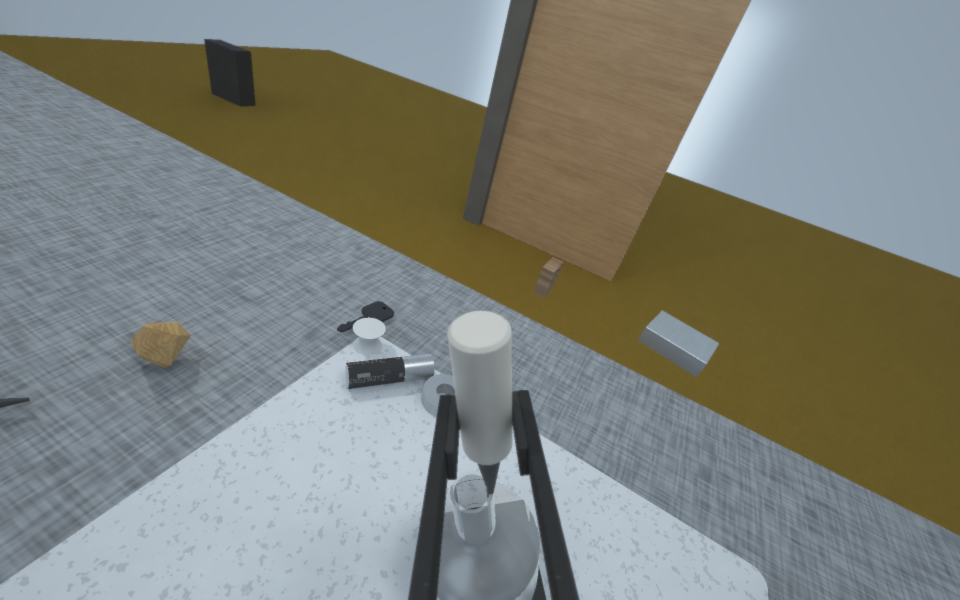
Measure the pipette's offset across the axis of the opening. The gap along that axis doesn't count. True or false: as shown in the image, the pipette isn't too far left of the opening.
True
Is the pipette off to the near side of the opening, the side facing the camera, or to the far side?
near
